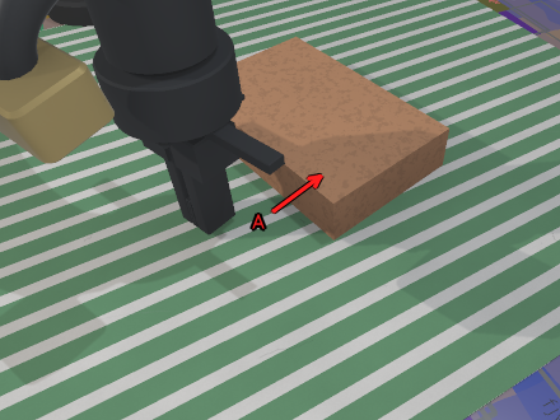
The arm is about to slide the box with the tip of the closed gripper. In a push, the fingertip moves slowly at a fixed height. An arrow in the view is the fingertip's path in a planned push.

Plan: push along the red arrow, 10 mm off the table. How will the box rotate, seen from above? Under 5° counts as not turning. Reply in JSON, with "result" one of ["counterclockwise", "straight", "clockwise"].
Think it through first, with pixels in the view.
The push goes from [273, 211] to [320, 176].
In the view, it goes mostly right.
The center of mass is at [312, 124]. Projected to the push's height, it's at [312, 130].
The push's line passes below the center of mass.
Pushing right, below the center of mass, turns it counterclockwise.
Answer: {"result": "counterclockwise"}
